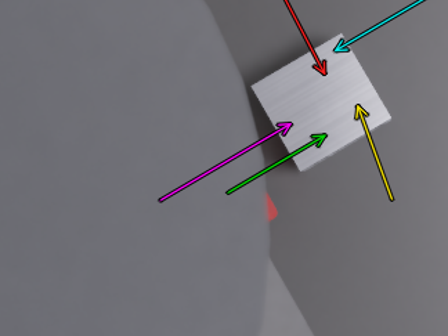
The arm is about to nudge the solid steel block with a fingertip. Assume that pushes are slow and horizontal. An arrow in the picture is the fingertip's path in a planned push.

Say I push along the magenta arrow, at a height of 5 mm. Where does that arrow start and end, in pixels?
From [160, 200] to [290, 124]

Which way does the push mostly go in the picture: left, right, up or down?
right

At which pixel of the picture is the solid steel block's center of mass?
[322, 103]

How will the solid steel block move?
It slides along with almost no turn.
